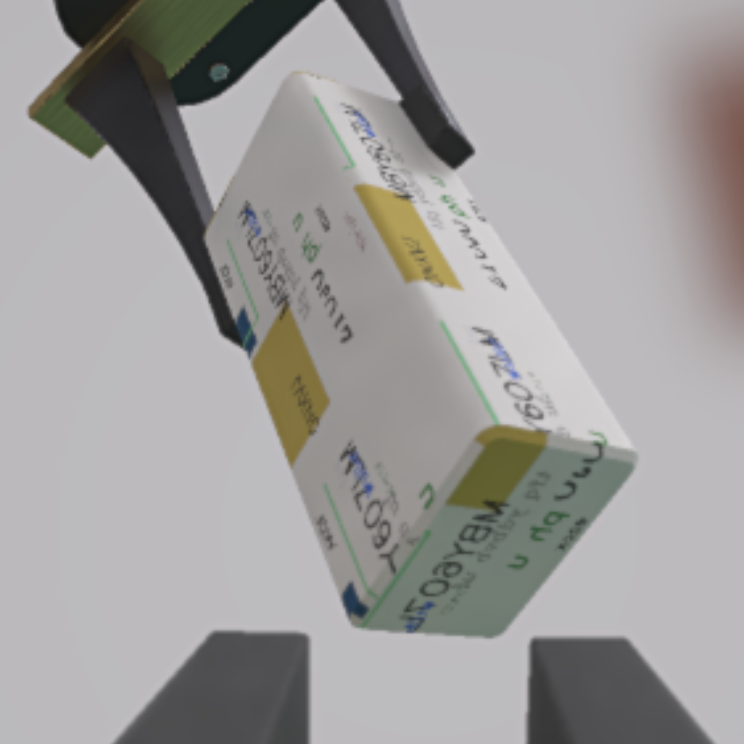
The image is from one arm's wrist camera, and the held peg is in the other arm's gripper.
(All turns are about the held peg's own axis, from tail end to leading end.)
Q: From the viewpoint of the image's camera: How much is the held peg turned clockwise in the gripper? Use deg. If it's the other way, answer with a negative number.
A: -21
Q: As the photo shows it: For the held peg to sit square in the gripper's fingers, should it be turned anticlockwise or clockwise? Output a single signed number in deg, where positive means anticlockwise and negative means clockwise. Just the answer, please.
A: -21
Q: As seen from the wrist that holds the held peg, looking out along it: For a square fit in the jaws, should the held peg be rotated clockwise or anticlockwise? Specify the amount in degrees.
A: anticlockwise, 21 deg
